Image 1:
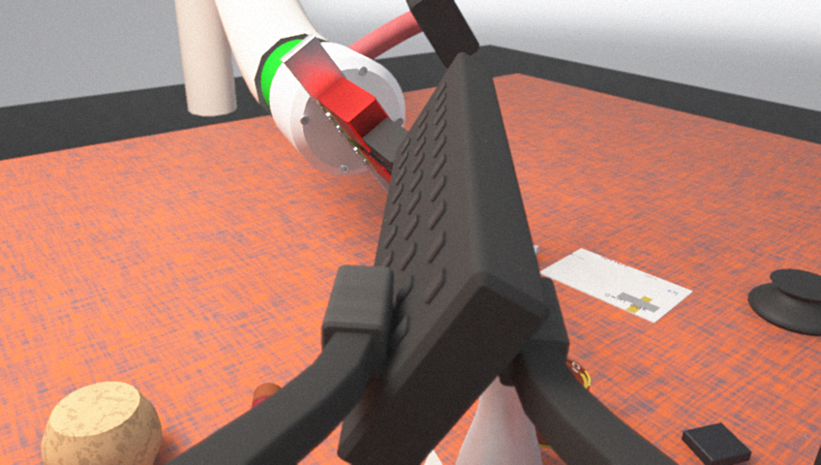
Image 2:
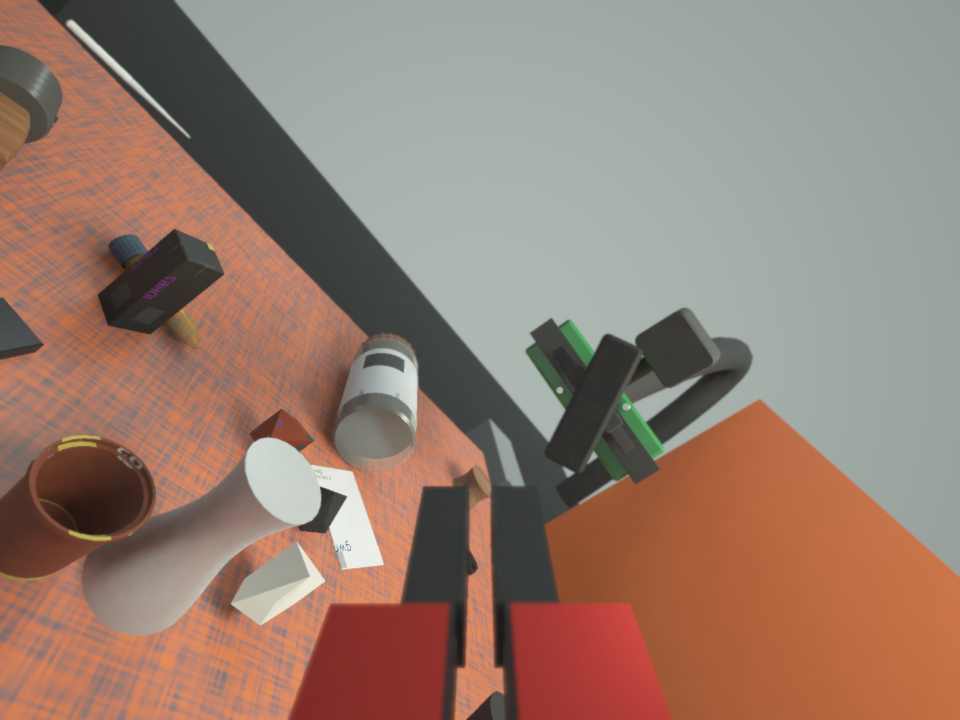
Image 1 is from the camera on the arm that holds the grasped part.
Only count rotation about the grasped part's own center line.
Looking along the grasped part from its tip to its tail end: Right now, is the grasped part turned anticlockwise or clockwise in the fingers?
Anticlockwise

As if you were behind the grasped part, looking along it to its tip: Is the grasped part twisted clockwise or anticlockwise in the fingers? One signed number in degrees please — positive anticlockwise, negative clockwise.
-29

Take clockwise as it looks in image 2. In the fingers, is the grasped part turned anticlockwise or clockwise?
Anticlockwise
